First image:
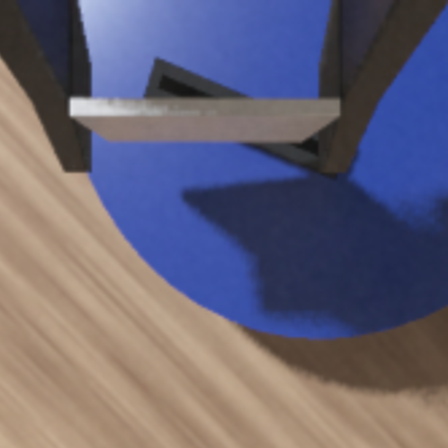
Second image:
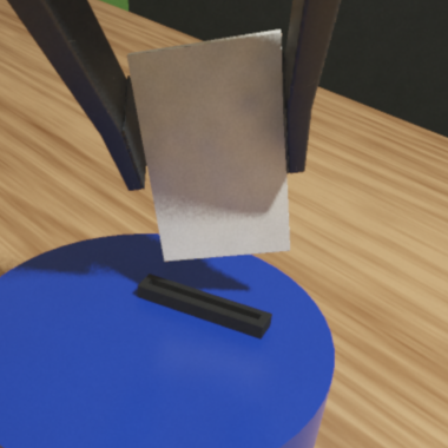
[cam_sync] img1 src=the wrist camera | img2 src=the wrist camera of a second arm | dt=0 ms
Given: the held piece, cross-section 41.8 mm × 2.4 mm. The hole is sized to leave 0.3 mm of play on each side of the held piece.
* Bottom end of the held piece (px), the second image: [226, 254]
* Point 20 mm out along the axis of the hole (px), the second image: [206, 248]
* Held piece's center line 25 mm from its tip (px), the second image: [218, 182]
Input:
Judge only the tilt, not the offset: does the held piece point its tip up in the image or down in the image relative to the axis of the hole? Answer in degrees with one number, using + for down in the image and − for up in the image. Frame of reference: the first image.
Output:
-3.4
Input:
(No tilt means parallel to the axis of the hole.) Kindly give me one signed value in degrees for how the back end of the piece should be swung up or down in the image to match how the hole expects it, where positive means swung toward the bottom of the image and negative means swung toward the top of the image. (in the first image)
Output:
-3.4°
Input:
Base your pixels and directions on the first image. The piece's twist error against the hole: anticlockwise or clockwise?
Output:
The twist error is anticlockwise.
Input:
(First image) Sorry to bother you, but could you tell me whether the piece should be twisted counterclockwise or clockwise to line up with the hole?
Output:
Clockwise
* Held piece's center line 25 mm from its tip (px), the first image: [205, 126]
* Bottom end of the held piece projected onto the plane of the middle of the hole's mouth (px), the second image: [223, 290]
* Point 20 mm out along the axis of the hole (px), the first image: [231, 102]
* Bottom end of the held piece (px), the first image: [205, 135]
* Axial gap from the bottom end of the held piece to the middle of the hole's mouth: 14.8 mm
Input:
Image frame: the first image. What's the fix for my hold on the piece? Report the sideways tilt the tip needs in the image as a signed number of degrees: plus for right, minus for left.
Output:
10.5°
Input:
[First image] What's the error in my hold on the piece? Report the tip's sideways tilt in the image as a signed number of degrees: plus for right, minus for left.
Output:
-10.5°
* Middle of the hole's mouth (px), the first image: [245, 117]
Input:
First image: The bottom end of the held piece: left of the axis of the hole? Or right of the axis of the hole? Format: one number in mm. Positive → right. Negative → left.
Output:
-6.5
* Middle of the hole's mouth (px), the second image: [203, 298]
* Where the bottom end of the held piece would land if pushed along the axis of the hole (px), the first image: [216, 144]
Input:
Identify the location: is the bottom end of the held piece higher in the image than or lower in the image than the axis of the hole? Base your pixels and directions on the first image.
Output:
Lower
